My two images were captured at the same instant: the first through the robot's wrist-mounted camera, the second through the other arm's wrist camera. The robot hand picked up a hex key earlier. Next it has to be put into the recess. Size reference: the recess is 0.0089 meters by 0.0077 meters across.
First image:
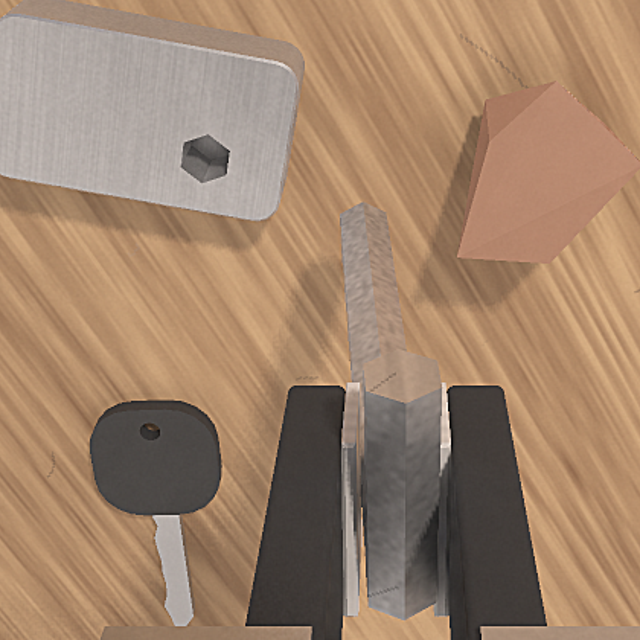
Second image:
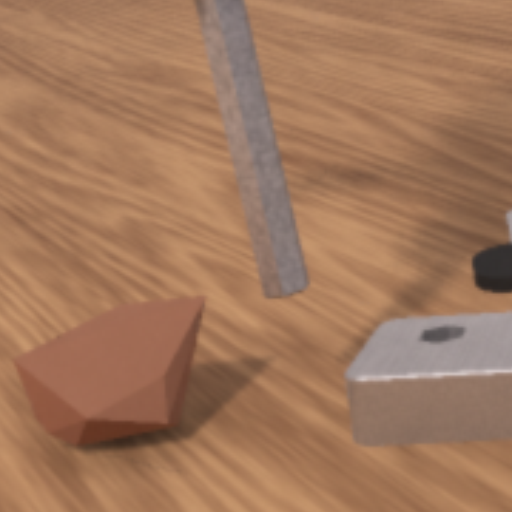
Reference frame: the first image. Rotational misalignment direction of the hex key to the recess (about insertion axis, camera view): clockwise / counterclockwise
counterclockwise

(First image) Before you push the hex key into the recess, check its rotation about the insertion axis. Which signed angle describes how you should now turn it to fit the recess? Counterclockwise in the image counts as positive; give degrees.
-11°

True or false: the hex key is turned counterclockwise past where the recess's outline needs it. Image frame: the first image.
True

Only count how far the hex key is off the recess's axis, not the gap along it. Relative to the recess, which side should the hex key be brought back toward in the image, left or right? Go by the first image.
Left

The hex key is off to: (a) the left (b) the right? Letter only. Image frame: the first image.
b

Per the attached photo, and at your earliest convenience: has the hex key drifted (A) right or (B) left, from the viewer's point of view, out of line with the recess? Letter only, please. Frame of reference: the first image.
A

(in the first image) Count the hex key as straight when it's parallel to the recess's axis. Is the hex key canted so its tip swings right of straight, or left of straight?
Left

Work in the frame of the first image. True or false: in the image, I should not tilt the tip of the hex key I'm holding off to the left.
True

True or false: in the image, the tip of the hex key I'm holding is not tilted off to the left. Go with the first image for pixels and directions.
False

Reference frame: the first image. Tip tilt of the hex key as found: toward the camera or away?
As found, the tip is tilted 4° toward the camera.
